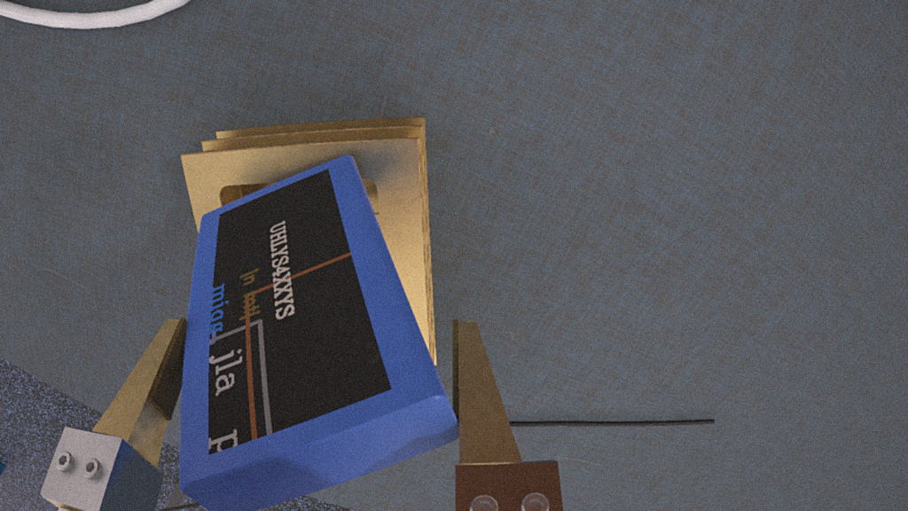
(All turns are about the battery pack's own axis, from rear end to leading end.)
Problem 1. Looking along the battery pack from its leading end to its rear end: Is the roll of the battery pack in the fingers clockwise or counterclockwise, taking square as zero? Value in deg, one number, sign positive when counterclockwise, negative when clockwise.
-11.3
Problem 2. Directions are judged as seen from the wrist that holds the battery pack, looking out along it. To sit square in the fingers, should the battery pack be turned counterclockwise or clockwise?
Clockwise
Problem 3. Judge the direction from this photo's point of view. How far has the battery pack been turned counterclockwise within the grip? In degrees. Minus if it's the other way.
11.3
